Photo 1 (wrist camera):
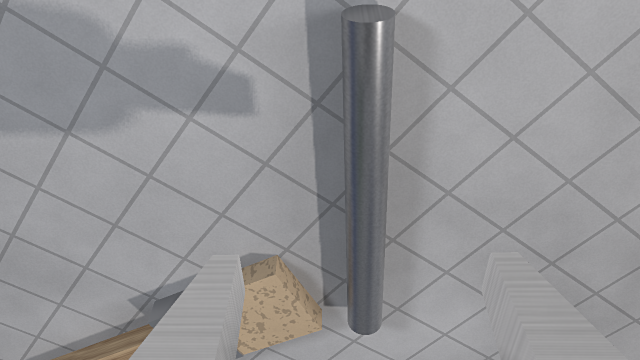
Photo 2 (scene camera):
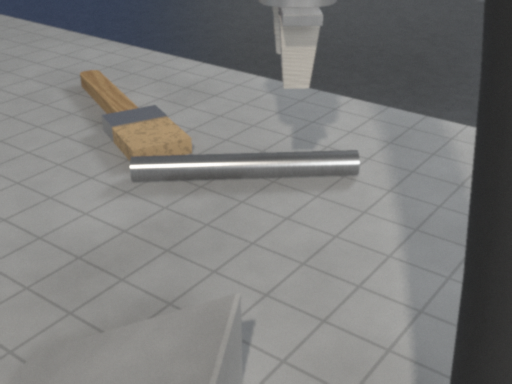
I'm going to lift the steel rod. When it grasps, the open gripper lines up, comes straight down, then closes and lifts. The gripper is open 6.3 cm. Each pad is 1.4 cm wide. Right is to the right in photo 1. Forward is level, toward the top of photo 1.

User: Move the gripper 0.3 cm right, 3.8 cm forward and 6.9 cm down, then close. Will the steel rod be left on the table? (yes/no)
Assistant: no

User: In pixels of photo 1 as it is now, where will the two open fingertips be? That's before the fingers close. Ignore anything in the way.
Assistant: [269, 32] and [465, 29]

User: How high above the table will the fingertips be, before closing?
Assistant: 0.4 cm
